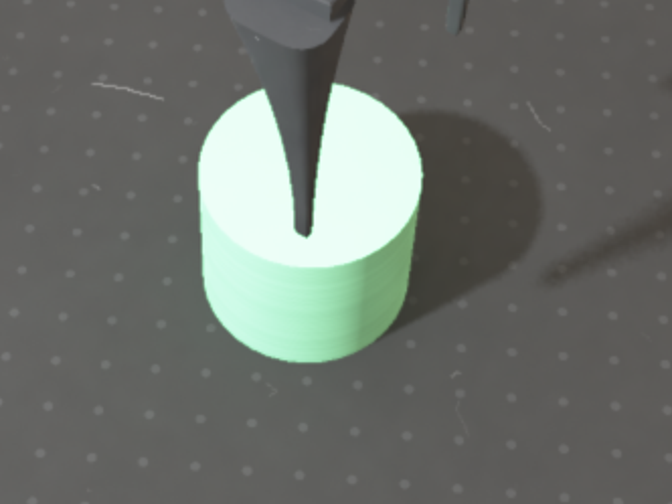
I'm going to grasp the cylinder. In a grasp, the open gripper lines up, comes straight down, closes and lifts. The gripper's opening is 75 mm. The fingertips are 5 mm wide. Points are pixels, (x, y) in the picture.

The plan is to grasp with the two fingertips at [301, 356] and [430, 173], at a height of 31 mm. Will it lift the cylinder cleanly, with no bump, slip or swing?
No
